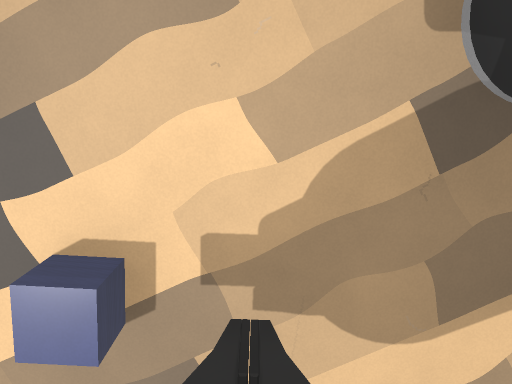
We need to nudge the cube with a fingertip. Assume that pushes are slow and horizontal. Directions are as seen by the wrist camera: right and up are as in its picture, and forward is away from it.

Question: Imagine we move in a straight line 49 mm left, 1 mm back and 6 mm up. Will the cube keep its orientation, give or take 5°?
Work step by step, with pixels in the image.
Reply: The push goes from (250, 329) to (86, 310).
In the image, it goes mostly left.
The center of mass is at (73, 306).
The push's line passes through the center of mass.
Pushing left, through the center of mass, slides it with almost no turn.
Answer: Yes.

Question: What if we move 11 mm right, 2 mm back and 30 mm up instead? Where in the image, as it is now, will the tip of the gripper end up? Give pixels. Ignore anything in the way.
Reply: (286, 232)
